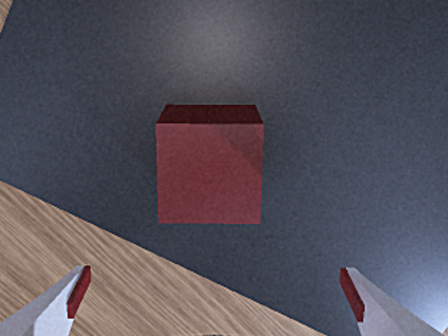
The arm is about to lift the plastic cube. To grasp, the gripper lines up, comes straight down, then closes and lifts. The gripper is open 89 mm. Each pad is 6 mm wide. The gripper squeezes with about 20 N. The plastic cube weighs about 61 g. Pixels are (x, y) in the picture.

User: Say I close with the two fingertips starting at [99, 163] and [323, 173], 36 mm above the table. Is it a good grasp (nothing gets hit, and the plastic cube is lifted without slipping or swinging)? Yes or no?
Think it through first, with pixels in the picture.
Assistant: Way in: clear.
The fingers overlap it by 5 mm from their tips.
Width at the pads: 40 mm
Once gripped, the pads press on it head-on.
Weight: about 61 g
Center of mass: [209, 160], 1 mm horizontally from the middle of where it's gripped
The pads can hold that.
Answer: Yes
